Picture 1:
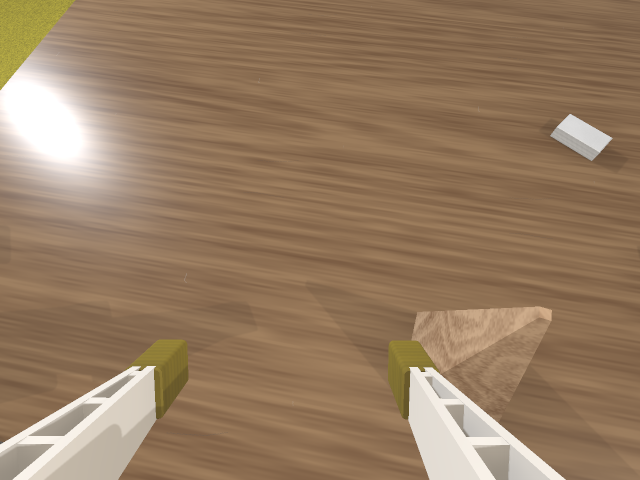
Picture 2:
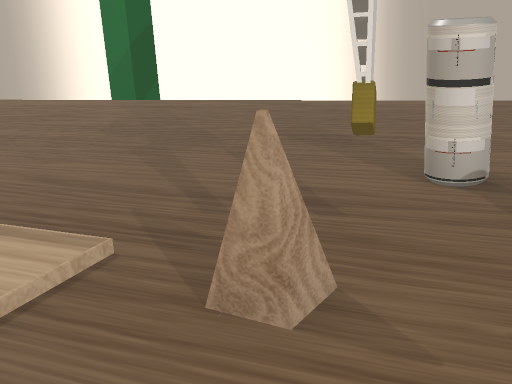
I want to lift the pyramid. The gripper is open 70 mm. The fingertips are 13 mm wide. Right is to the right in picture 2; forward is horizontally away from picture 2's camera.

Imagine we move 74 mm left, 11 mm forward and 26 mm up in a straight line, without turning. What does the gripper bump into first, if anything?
Nothing
